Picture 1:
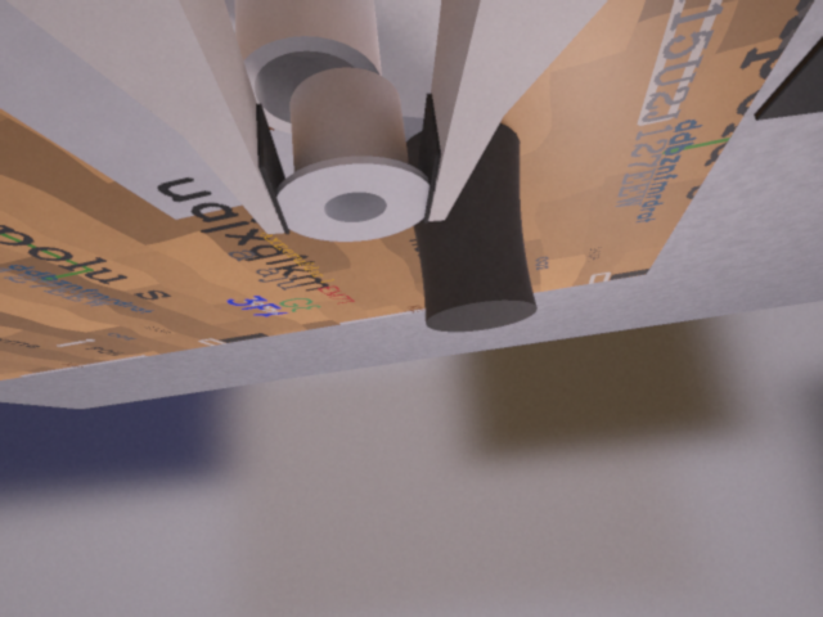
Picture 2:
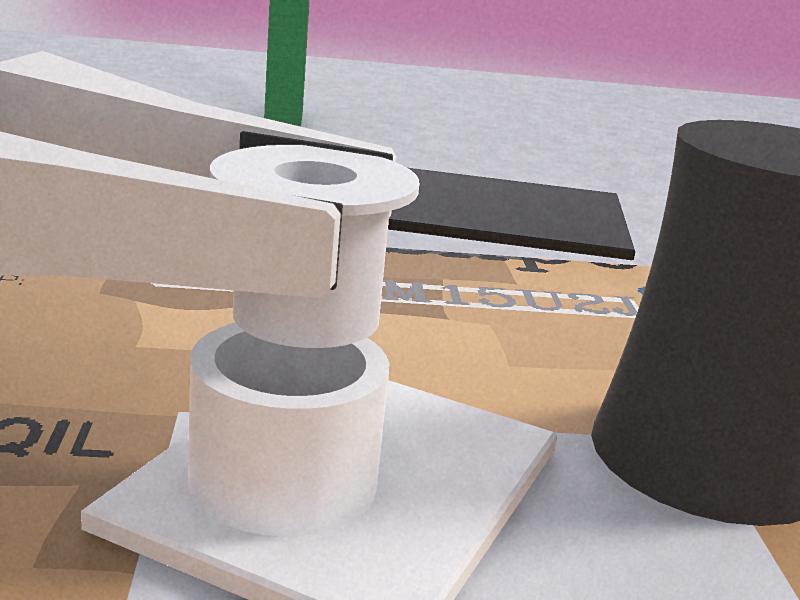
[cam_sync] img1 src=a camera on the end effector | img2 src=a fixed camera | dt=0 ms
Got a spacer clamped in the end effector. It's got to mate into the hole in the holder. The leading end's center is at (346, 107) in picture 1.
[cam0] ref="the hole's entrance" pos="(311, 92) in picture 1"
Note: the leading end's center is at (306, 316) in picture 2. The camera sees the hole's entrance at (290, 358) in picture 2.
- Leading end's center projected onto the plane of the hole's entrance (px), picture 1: (344, 90)
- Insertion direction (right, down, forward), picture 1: [-0.10, -0.95, 0.28]
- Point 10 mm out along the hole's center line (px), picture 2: (293, 314)
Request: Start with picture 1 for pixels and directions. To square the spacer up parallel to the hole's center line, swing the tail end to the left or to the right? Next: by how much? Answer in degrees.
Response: Left, 1°
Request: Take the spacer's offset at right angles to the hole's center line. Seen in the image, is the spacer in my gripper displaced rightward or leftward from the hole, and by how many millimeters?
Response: Rightward, 9 mm
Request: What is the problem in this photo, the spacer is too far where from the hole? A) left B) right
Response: B
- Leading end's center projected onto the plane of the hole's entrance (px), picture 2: (304, 340)
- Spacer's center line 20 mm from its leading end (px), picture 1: (352, 171)
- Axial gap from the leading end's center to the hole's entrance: 6 mm
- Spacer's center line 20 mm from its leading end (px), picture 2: (312, 225)
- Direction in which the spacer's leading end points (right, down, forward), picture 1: [-0.12, -0.95, 0.29]
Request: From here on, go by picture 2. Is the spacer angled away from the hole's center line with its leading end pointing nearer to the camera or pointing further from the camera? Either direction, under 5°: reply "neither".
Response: neither
